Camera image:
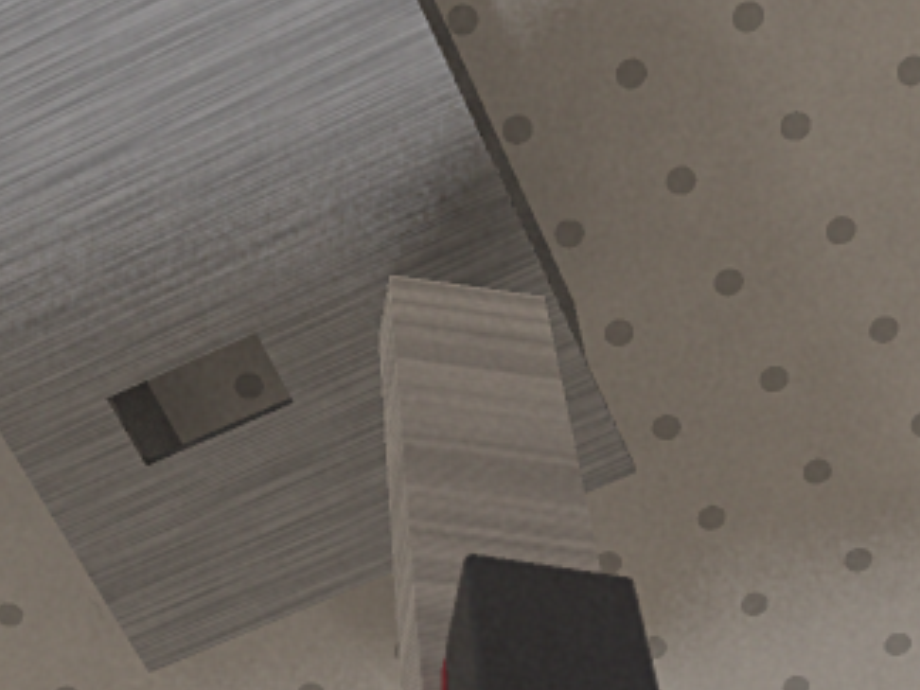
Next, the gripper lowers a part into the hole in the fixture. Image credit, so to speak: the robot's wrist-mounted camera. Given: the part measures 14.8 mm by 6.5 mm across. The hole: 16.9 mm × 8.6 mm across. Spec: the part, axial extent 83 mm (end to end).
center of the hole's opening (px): (200, 400)
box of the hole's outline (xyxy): [106, 332, 294, 466]
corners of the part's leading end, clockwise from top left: (390, 274), (544, 296), (530, 357), (378, 336)
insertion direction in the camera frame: [-0.02, -0.51, 0.86]
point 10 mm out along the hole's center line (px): (194, 445)
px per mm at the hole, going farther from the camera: 8.9
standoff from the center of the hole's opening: 9.3 mm
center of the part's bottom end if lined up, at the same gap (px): (195, 442)
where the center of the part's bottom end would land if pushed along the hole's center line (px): (457, 278)
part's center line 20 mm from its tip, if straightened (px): (470, 409)

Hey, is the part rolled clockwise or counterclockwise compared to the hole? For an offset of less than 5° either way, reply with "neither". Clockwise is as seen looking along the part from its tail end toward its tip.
clockwise

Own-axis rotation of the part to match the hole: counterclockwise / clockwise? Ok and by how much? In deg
35° counterclockwise

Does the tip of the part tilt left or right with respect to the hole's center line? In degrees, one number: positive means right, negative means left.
-1

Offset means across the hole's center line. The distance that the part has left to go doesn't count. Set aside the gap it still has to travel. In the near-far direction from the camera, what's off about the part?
It's too near the camera.

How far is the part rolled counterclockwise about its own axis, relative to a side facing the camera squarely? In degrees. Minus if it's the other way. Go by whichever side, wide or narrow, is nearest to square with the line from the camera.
-17

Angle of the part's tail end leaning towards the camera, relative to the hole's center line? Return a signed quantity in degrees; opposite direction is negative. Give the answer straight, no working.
-2

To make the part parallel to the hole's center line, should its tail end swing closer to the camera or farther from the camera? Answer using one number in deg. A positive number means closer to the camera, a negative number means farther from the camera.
2
